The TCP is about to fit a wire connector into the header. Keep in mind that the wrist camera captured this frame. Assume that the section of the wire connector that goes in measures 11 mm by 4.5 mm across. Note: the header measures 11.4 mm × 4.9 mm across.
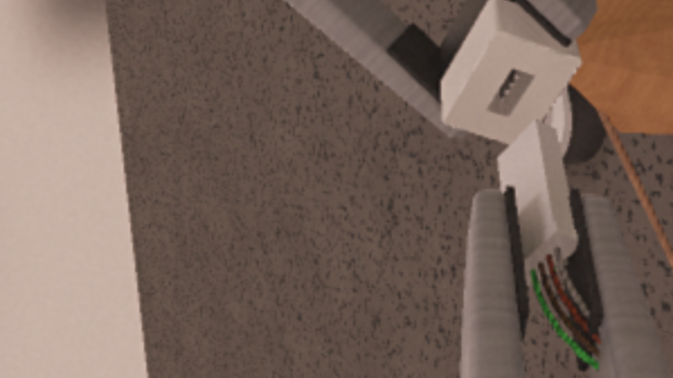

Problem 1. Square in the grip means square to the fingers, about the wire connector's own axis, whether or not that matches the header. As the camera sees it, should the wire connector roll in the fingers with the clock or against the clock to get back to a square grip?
against the clock
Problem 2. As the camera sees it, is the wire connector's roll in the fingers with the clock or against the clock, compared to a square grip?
with the clock
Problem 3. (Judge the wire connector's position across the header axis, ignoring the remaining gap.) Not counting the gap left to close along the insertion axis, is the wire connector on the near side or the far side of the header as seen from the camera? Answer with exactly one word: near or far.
near
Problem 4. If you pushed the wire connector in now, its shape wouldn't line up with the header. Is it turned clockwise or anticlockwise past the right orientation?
It's turned clockwise past it.
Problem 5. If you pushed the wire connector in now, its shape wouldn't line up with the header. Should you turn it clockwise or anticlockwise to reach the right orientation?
Turn it anticlockwise.
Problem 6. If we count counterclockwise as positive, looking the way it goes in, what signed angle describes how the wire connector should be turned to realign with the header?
10°
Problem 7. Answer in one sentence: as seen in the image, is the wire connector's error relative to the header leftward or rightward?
Its error is rightward.
